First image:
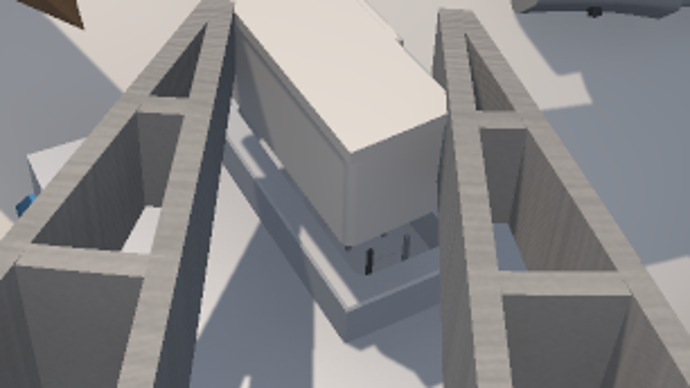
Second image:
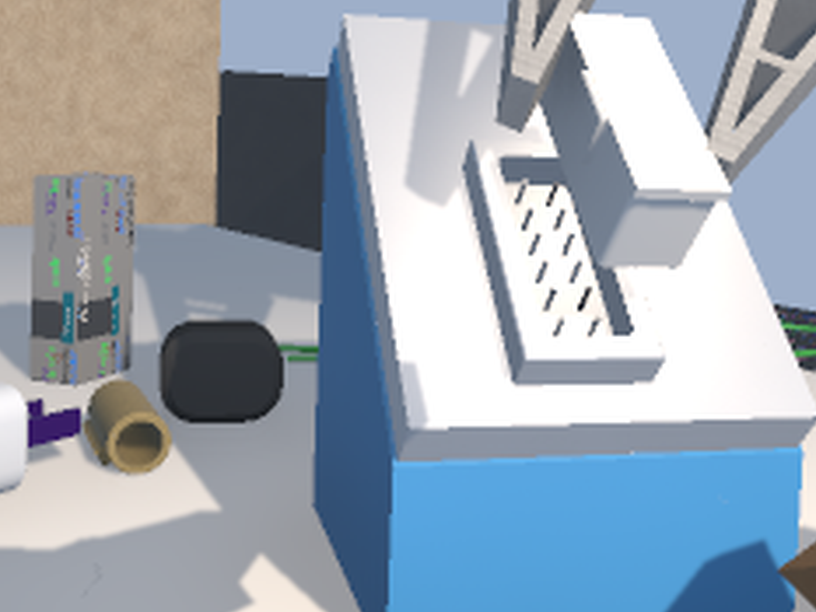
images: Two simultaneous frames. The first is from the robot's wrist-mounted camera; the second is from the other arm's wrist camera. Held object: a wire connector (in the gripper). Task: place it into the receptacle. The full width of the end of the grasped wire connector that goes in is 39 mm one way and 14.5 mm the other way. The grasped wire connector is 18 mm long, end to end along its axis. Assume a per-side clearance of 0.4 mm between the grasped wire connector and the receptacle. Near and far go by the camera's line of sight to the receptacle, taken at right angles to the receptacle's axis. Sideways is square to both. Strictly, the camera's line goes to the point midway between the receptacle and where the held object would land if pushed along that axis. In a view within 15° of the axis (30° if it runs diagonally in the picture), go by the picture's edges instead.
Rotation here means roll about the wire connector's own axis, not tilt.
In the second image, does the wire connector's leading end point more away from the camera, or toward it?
away

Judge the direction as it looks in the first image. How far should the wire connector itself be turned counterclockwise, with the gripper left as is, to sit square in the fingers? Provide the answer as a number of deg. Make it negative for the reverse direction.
-31

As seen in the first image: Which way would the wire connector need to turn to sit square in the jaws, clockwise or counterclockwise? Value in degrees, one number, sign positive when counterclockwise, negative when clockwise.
-31
